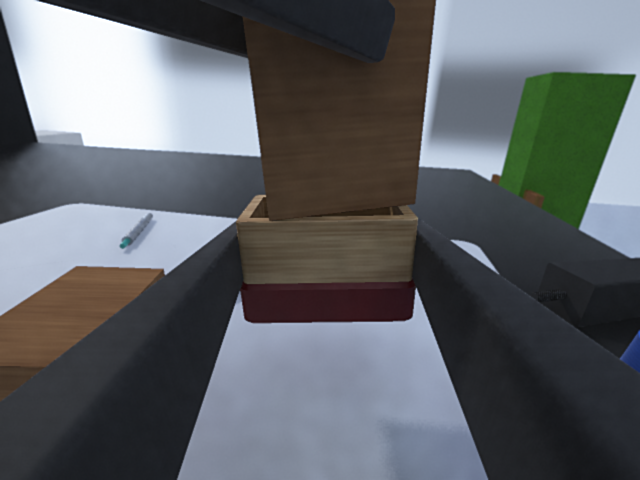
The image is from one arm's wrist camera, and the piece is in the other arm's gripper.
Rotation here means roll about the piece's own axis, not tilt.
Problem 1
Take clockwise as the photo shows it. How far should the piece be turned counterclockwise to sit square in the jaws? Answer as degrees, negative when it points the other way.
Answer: 23.4

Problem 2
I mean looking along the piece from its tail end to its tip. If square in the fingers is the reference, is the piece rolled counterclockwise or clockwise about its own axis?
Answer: Clockwise

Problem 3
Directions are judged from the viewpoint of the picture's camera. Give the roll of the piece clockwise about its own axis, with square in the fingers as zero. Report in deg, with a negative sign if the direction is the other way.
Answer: 23.4

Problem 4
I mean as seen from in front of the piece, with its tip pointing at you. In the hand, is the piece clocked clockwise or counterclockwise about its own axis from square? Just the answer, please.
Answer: Counterclockwise
